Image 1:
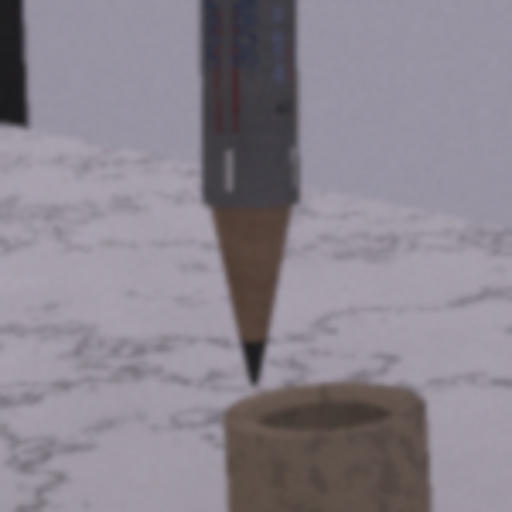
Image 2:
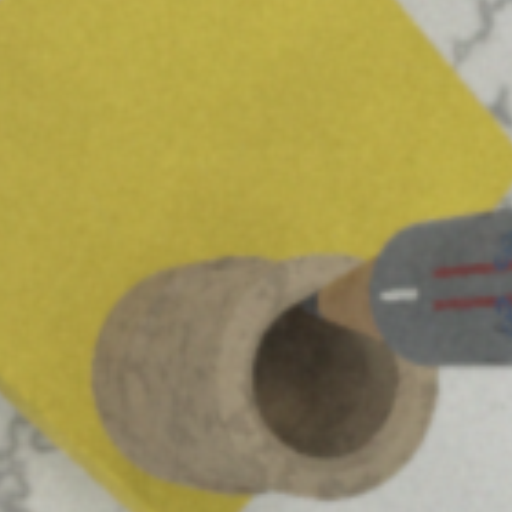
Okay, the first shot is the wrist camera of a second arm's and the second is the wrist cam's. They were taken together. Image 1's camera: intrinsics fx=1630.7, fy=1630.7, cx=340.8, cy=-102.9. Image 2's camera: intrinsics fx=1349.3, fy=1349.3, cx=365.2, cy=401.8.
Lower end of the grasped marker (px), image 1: (254, 384)
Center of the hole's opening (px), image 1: (325, 408)
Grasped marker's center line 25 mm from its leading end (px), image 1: (251, 231)
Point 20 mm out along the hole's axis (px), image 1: (318, 287)
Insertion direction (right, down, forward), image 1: [0.05, 1.00, -0.05]
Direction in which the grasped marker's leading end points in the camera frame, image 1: [0.02, 0.99, -0.10]
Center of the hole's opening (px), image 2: (332, 377)
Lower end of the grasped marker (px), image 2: (306, 303)
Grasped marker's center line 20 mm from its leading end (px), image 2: (387, 297)
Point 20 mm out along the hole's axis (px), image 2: (403, 378)
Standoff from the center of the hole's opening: 4.9 mm
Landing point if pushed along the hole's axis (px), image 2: (291, 305)
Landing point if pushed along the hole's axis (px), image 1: (255, 414)
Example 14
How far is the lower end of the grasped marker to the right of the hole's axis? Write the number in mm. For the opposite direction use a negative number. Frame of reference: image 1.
-11.5
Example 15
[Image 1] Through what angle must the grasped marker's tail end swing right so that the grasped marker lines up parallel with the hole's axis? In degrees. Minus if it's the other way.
-2
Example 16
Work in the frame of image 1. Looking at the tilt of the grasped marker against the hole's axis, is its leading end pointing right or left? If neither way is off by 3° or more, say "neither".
neither
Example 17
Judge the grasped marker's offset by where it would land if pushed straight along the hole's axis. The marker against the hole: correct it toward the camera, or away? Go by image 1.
away
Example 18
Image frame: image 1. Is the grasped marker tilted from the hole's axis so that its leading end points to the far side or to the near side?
Near side
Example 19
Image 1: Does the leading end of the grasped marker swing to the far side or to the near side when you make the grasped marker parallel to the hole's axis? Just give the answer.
Far side
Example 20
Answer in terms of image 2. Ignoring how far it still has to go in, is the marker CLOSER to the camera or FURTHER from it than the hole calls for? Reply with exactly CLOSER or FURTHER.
CLOSER
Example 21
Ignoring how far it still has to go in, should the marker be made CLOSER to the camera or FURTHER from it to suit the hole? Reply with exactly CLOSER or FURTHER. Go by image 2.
FURTHER
